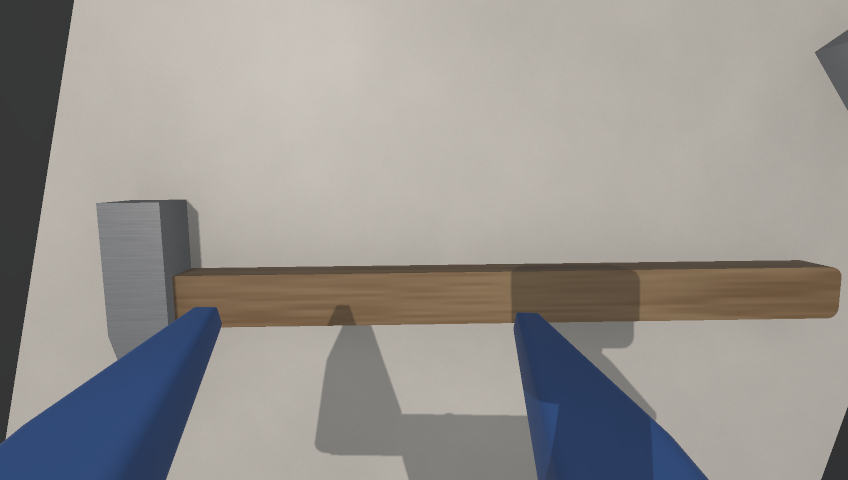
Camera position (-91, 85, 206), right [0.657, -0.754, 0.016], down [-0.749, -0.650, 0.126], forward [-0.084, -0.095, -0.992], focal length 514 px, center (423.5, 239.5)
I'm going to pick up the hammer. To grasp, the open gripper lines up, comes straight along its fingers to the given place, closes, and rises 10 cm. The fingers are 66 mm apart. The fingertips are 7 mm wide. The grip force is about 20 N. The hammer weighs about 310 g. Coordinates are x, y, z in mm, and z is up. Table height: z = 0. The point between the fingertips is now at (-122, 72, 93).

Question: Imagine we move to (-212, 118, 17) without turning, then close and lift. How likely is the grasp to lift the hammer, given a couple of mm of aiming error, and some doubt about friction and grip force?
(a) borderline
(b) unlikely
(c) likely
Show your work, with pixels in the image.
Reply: Open fingertips: (51, 358) and (227, 361)
Their height above the table: 17 mm
Way in: clear.
The fingers overlap it by 8 mm from their tips.
Width at the pads: 16 mm
Once gripped, the pads press on it about 15° from head-on.
Weight: about 310 g
Center of mass: (209, 291)
The pads can hold that.
Answer: c
